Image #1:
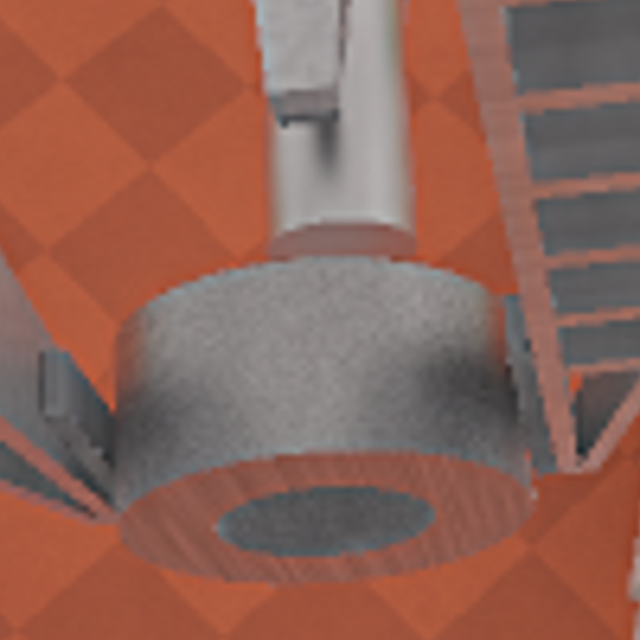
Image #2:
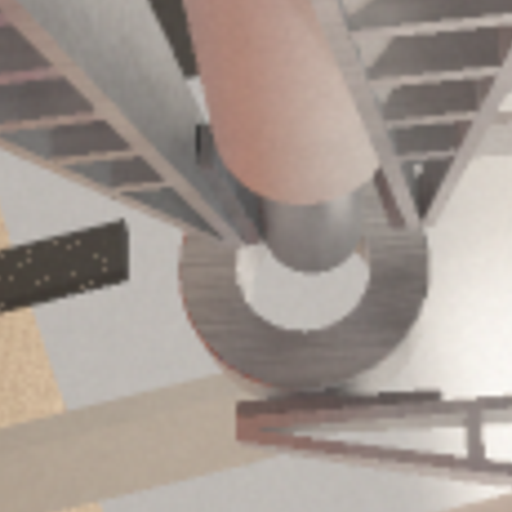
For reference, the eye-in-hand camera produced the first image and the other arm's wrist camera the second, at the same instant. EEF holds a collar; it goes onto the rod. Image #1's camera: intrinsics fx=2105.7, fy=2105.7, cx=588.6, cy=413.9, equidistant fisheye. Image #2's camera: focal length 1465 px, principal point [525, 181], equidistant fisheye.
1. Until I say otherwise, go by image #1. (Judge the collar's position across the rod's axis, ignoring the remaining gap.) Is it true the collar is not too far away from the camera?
No

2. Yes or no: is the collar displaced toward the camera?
No

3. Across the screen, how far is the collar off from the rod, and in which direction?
2.5 mm to the left

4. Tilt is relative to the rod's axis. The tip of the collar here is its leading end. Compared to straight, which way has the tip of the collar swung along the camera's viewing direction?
Away from the camera
